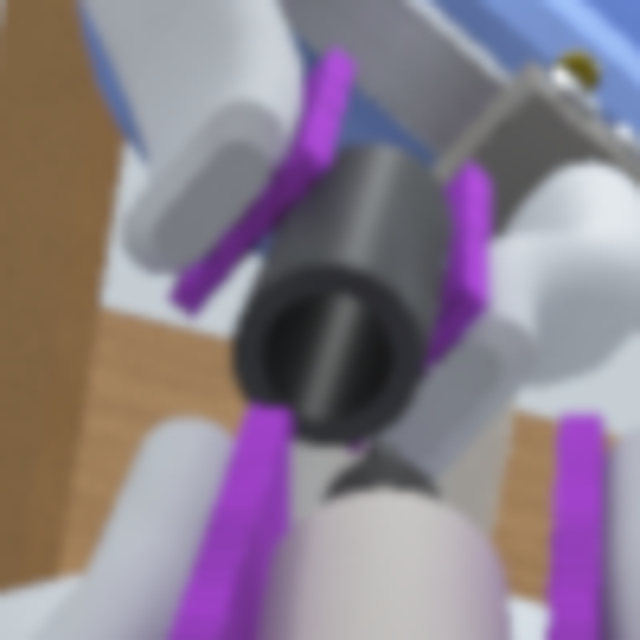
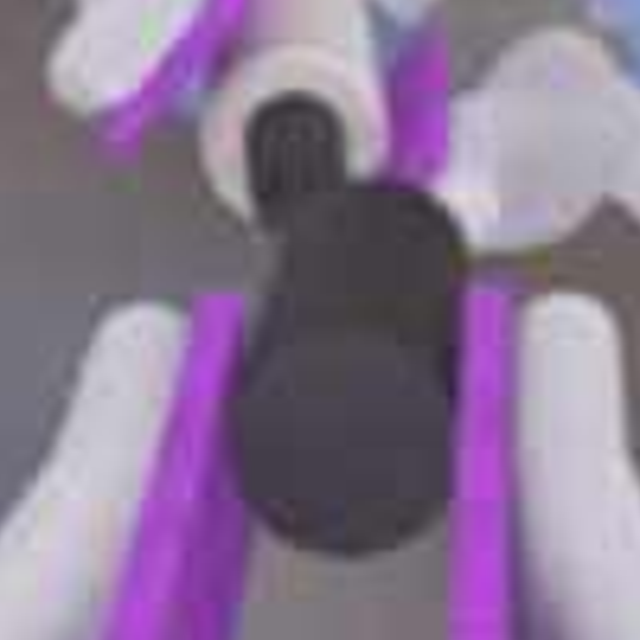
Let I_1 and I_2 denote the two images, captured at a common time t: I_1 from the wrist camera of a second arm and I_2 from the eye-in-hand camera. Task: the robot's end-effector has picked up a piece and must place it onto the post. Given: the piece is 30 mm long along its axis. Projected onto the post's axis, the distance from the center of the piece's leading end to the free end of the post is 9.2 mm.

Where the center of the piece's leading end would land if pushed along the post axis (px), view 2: (368, 222)
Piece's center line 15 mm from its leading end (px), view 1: (349, 285)

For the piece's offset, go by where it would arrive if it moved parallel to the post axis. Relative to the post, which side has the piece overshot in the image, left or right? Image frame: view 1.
Left
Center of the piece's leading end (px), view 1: (326, 357)

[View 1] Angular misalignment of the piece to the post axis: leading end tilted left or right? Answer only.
Left
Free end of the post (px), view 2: (301, 226)
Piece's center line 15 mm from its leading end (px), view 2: (360, 351)
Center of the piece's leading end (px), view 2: (374, 269)
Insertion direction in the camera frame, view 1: [0.07, 0.32, -0.94]
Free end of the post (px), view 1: (380, 458)
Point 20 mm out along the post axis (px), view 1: (378, 337)

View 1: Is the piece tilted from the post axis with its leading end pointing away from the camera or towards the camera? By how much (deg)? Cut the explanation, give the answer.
2.2° towards

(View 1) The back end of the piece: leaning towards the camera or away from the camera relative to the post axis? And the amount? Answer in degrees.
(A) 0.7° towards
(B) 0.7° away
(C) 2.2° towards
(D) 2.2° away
D
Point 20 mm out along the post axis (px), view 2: (308, 335)

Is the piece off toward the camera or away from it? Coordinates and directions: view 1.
toward
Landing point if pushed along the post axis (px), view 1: (325, 413)

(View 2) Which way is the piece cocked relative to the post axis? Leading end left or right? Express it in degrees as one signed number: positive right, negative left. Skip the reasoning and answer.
5.1

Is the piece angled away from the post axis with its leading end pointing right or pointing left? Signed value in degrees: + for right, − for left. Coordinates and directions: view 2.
5.1

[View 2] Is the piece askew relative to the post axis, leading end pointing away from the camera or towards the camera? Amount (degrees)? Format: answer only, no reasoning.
1.8° away

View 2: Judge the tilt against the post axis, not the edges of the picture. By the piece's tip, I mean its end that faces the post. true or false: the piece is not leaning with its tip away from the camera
false
